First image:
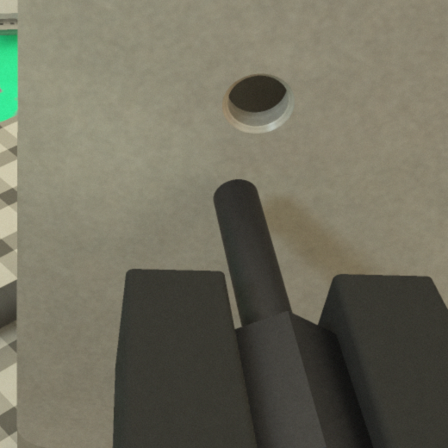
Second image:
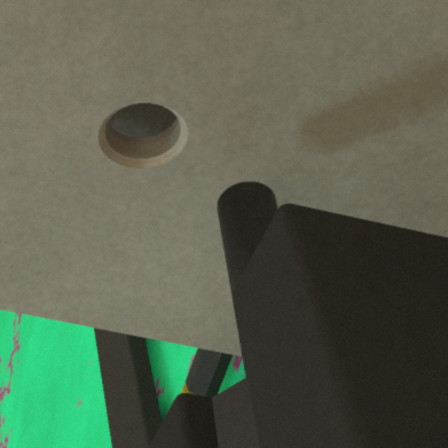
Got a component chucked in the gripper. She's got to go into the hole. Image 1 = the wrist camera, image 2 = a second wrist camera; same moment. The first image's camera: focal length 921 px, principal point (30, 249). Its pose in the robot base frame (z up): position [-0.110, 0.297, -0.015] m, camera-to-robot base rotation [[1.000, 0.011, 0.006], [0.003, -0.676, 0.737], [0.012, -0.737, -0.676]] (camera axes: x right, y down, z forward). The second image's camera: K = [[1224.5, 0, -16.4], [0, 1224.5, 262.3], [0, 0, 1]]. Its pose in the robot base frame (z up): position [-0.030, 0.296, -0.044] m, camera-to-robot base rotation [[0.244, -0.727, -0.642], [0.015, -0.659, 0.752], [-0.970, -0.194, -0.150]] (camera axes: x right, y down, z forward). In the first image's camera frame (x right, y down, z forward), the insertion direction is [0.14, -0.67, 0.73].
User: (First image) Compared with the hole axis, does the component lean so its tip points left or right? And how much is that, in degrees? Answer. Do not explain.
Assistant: left, 7 degrees

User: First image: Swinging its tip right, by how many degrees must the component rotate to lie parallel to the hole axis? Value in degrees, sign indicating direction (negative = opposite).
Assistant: 7

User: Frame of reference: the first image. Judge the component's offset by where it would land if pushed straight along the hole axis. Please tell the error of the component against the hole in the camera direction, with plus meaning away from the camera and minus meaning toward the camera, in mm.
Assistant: +8.8 mm

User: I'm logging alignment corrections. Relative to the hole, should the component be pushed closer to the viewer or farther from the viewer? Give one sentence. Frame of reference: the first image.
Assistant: It should be pushed closer to the viewer.

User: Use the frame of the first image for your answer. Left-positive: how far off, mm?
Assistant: 2.9 mm

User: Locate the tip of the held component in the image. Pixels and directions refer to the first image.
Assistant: (235, 196)

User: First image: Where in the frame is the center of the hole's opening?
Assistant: (258, 104)

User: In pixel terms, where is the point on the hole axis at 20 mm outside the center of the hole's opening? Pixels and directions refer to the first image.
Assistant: (267, 225)

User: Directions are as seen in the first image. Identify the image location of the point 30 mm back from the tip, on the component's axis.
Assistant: (290, 413)

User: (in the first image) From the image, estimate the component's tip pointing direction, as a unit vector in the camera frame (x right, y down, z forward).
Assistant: [0.01, -0.66, 0.75]

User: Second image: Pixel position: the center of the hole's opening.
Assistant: (143, 136)

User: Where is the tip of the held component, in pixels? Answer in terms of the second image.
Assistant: (246, 204)

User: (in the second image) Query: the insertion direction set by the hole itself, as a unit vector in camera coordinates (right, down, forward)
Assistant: [0.05, -0.75, 0.66]

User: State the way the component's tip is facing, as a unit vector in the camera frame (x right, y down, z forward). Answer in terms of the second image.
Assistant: [0.04, -0.66, 0.75]

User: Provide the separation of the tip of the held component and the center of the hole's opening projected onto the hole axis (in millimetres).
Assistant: 4.5 mm

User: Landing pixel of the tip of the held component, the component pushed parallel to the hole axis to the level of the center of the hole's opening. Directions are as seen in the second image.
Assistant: (241, 167)

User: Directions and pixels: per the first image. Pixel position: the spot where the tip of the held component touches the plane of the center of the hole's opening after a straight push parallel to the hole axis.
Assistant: (234, 172)

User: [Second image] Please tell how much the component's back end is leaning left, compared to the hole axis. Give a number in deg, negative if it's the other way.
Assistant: -2
